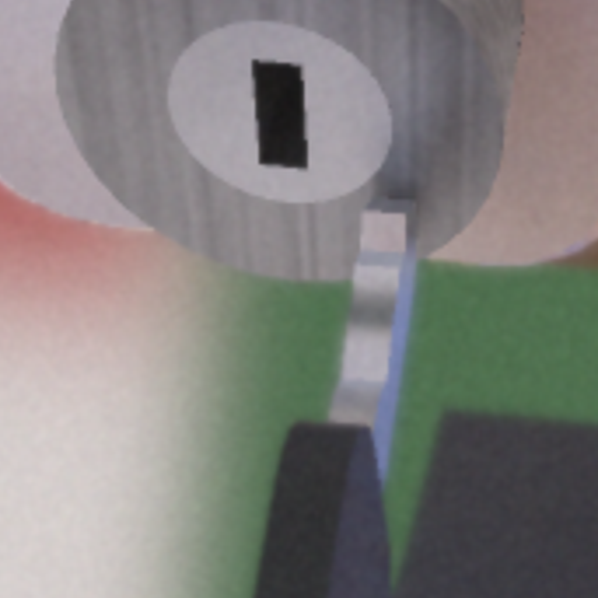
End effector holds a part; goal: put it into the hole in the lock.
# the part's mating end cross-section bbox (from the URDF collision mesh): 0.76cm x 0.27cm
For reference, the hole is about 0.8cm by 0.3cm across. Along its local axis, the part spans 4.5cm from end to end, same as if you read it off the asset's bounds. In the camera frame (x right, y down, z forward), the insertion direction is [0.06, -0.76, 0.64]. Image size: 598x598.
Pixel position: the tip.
(395, 210)

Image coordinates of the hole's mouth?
(280, 115)

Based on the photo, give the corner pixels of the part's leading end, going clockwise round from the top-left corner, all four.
(372, 197), (415, 200), (417, 222), (375, 219)

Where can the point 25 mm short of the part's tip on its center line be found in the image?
(339, 560)

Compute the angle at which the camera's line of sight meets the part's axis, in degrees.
54 deg

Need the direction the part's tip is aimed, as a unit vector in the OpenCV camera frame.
[0.07, -0.88, 0.47]

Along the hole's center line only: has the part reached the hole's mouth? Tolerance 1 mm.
Yes

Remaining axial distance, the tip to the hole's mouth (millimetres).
0.4 mm

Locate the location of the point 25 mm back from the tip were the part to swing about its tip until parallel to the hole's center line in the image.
(331, 507)

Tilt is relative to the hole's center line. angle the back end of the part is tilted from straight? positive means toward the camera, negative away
-12°

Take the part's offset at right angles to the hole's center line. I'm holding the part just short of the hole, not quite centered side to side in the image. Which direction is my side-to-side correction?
Leftward.

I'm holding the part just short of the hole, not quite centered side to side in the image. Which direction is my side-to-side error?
Rightward.

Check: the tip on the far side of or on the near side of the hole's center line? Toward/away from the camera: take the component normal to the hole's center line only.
Far side

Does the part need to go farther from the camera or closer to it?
Closer to the camera, by 4.6 mm.

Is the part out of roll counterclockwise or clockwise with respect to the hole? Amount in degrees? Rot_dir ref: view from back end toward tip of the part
Counterclockwise, 2 deg

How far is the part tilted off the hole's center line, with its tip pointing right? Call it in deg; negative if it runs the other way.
-3

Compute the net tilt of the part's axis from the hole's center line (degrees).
12 deg
